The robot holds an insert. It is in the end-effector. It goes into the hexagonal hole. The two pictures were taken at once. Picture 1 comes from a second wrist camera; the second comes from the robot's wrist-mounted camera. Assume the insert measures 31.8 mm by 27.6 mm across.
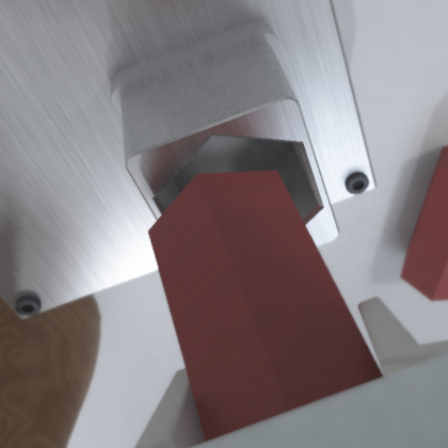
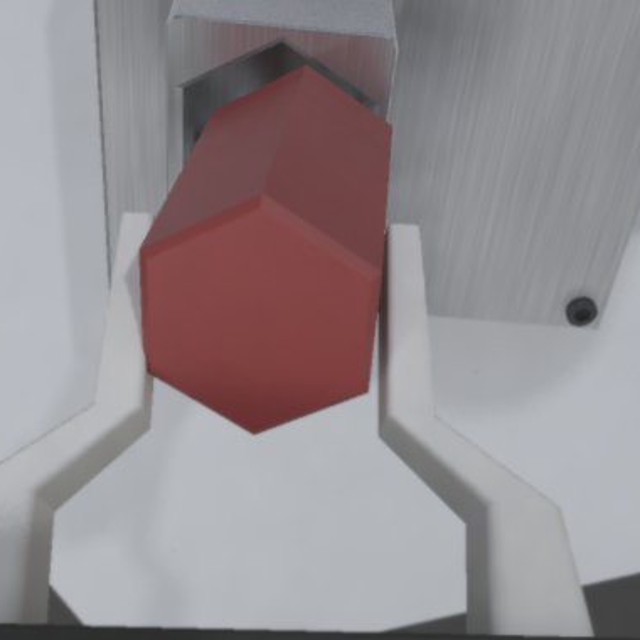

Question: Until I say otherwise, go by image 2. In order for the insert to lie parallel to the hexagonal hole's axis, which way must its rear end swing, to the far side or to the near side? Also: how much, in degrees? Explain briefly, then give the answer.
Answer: Tip at [301, 166]
50 mm back along its center line: [261, 311]
If it were straight, that would be at [293, 354]
The difference has a component of 38.1 px to the near side
At about 6.77 px/mm, that's 38.1 / 6.77 = 5.6 mm
Its rear end leans asin(5.6 / 50) = 6° that way, so its tip points to the far side
=> far side, 6°
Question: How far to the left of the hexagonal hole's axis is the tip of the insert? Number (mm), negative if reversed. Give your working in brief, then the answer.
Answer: Tip at [301, 166], hexagonal hole at [274, 151]
Gap along the axis ≈ 4.0 mm
Pushed straight in, it lands at [301, 154]
Its miss has a component of 26.9 px right
Scale that way ≈ 6.18 px/mm
Offset = 26.9 / 6.18 = 4.4 mm
=> -4.4
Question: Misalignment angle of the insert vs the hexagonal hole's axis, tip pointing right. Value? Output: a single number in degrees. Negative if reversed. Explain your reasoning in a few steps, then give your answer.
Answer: Tip at [301, 166]
50 mm back along its center line: [261, 311]
If it were straight, that would be at [293, 354]
The difference has a component of 34.9 px left
At about 8.27 px/mm, that's 34.9 / 8.27 = 4.2 mm
Its rear end leans asin(4.2 / 50) = 5° that way, so its tip points right
=> 5
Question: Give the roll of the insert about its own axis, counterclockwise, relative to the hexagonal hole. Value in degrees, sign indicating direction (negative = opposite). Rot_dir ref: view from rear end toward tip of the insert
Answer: 2
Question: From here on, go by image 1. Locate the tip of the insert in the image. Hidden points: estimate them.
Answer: [225, 221]
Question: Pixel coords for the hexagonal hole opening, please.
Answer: [242, 202]
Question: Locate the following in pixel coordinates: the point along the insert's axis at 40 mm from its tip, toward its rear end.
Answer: [291, 387]
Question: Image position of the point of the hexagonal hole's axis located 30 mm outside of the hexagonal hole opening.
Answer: [271, 308]
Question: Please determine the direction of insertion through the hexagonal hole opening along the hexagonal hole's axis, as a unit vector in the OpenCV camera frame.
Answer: [-0.23, -0.64, 0.74]
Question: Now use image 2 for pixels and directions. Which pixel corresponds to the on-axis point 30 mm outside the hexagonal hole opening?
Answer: [266, 248]
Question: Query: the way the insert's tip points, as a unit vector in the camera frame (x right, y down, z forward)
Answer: [0.08, -0.58, 0.81]
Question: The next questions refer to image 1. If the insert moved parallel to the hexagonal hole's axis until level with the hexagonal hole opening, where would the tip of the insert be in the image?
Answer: [222, 209]
